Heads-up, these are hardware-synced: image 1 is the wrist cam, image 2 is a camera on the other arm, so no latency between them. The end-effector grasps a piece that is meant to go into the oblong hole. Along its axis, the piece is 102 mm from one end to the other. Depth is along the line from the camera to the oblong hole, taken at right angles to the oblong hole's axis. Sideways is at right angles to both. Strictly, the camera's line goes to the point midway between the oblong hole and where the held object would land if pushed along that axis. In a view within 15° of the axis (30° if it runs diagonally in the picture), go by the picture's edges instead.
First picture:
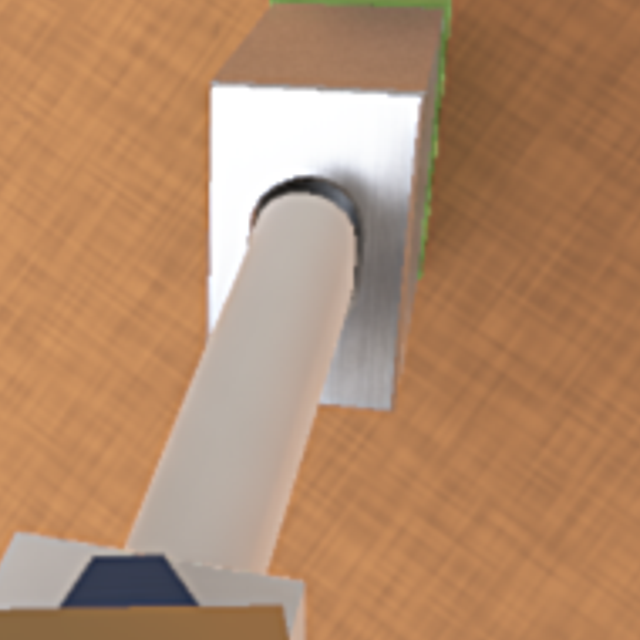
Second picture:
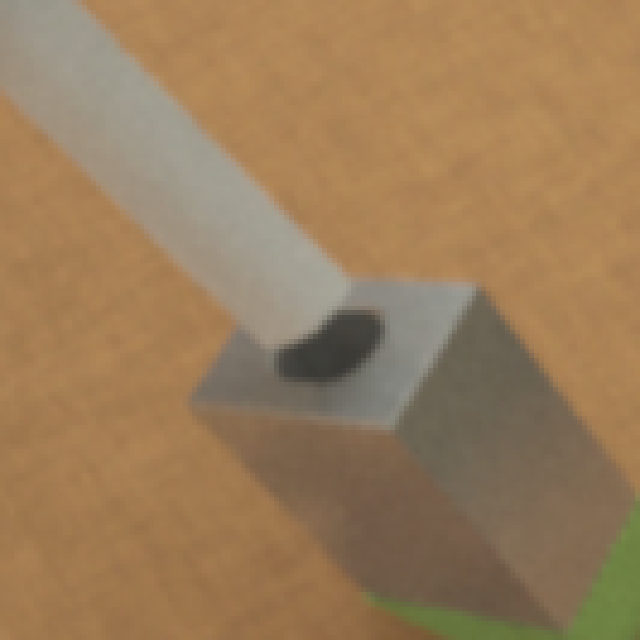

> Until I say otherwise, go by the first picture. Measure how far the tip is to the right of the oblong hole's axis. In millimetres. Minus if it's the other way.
+0.2

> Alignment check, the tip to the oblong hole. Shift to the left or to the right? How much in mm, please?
Left, 0.2 mm

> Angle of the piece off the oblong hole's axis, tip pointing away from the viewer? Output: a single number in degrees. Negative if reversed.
-16.9

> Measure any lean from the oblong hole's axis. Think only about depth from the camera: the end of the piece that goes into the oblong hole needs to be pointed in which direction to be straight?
Away from the camera

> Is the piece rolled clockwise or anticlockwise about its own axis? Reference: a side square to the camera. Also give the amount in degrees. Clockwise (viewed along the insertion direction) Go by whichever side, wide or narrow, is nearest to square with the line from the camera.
Anticlockwise, 15.6°

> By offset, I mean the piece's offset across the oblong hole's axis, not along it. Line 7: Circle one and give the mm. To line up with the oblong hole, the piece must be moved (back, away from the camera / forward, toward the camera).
Back, away from the camera, 3.5 mm

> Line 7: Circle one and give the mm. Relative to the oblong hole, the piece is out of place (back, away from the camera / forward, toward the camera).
Forward, toward the camera, 3.5 mm
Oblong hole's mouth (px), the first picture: (304, 256)
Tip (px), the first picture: (305, 257)
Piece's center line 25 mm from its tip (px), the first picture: (265, 370)
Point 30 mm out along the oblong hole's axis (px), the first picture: (274, 335)
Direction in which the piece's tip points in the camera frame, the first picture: [0.29, -0.70, 0.65]
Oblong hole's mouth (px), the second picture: (325, 342)
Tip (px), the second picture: (306, 313)
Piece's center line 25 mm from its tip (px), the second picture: (199, 207)
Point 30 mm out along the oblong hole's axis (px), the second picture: (223, 223)
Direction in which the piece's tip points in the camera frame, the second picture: [0.64, 0.64, 0.42]
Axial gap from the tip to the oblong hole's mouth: 9.1 mm
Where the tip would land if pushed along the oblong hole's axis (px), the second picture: (336, 348)
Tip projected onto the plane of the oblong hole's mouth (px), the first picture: (313, 236)

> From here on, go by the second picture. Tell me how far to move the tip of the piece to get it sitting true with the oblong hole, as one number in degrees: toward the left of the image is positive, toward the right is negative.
4.4°

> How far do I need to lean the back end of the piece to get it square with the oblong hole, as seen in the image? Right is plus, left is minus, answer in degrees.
4.4°

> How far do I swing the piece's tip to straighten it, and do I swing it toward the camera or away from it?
16.4°, away from the camera
